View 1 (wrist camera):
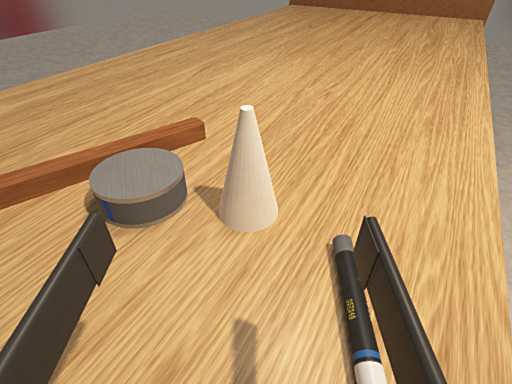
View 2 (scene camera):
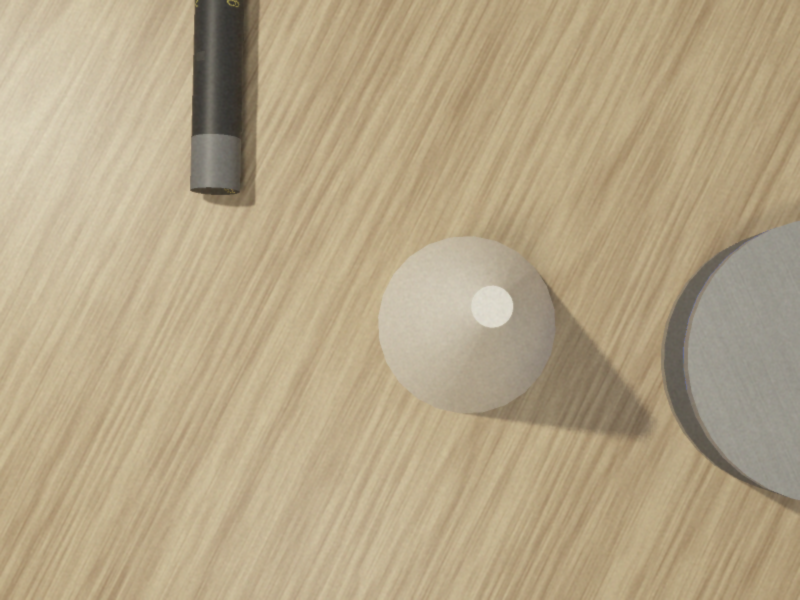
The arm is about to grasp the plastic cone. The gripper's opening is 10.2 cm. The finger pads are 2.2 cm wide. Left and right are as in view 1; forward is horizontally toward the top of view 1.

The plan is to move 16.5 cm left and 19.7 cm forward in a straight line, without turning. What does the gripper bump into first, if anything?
Nothing
